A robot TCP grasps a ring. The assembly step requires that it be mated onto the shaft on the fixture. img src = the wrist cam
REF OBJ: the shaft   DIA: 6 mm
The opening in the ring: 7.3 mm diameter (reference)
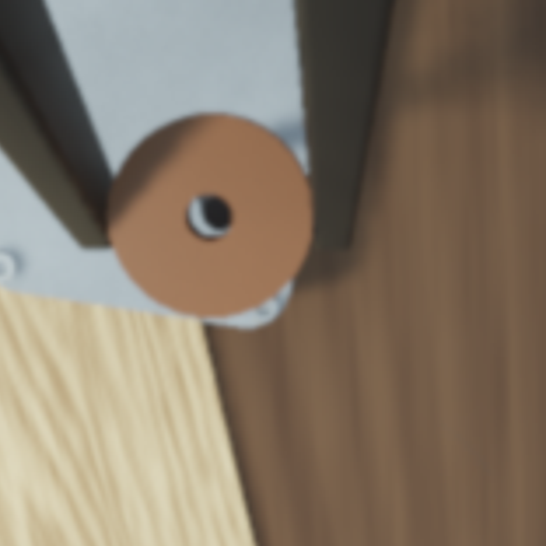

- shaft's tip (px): (220, 212)
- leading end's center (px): (213, 212)
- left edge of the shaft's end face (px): (201, 213)
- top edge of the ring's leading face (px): (211, 111)
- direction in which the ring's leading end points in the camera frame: [-0.03, -0.29, 0.96]
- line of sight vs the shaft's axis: 11°
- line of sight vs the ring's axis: 10°
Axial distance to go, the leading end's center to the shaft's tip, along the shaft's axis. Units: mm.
Can't tell exactly when looking along the axis: probably 0 to 19 mm. A look from the side would help.
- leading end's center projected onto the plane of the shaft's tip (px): (211, 206)
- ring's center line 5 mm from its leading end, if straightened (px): (215, 218)
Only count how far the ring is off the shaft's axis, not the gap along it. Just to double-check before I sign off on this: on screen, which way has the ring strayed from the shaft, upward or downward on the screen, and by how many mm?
Upward, 1.1 mm
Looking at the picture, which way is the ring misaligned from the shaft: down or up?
Up
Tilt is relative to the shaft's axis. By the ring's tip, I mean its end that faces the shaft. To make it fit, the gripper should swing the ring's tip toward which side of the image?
Left
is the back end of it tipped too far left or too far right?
left
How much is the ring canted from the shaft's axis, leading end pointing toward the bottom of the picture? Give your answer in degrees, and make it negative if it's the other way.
3
